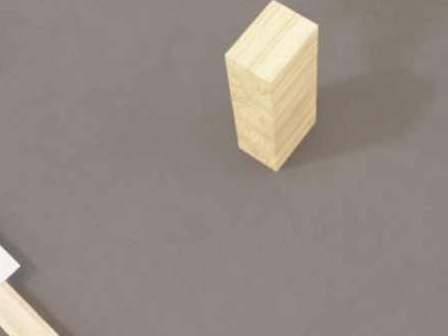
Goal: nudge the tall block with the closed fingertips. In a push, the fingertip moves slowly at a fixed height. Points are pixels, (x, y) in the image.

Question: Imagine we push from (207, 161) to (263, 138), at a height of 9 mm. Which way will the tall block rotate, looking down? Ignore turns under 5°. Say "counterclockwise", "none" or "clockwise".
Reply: none
